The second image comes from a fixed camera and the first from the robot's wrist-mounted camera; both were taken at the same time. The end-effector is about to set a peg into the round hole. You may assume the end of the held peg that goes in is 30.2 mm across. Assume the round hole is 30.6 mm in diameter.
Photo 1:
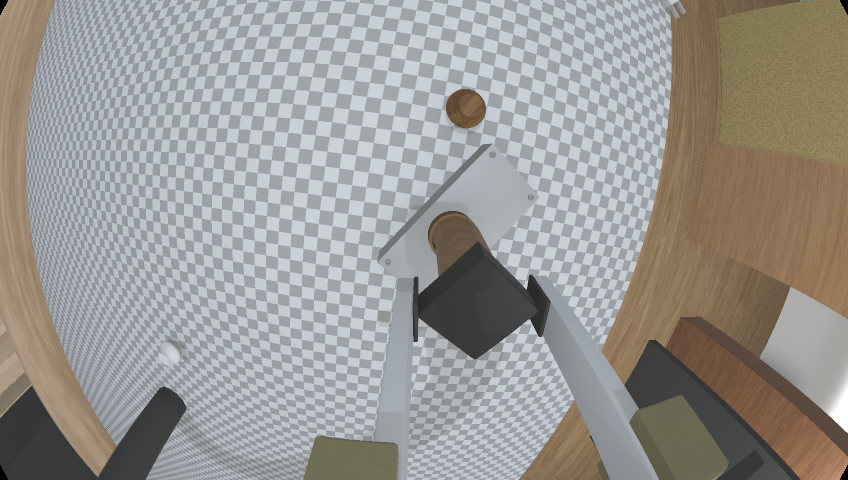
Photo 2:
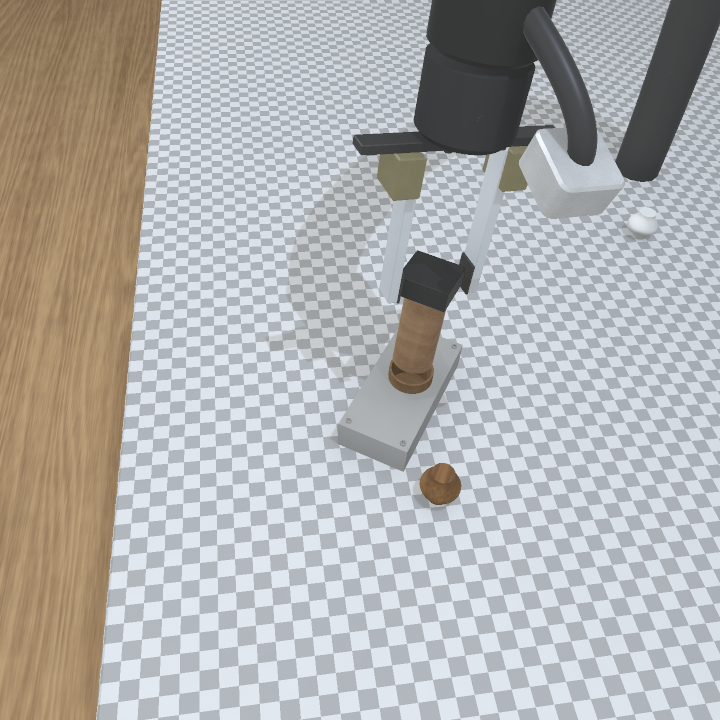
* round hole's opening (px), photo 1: (454, 238)
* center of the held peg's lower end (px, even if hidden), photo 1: (458, 240)
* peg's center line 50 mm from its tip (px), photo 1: (469, 276)
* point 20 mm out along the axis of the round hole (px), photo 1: (460, 247)
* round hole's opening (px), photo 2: (411, 368)
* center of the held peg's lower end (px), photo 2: (412, 361)
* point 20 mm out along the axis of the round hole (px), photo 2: (414, 350)
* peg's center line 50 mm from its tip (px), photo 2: (423, 309)
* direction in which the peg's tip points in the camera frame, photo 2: [-0.11, 0.73, 0.67]
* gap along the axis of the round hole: 9.5 mm
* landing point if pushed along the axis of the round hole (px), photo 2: (410, 369)
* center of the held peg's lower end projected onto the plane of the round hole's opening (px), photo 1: (455, 236)

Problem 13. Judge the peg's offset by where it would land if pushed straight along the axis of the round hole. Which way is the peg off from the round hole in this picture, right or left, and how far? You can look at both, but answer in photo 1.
Right, 1.1 mm

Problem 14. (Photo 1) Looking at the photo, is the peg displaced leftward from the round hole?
No

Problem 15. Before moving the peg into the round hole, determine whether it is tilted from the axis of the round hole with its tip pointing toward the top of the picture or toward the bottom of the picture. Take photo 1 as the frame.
up

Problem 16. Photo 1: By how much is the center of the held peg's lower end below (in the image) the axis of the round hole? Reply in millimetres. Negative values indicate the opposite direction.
-0.9

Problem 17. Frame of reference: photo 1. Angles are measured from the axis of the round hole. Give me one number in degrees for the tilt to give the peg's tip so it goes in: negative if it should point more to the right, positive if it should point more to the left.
+5°

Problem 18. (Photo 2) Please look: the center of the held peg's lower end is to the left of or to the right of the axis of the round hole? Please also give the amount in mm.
left, 0.5 mm

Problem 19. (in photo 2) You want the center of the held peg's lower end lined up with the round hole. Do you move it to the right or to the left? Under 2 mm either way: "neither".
neither
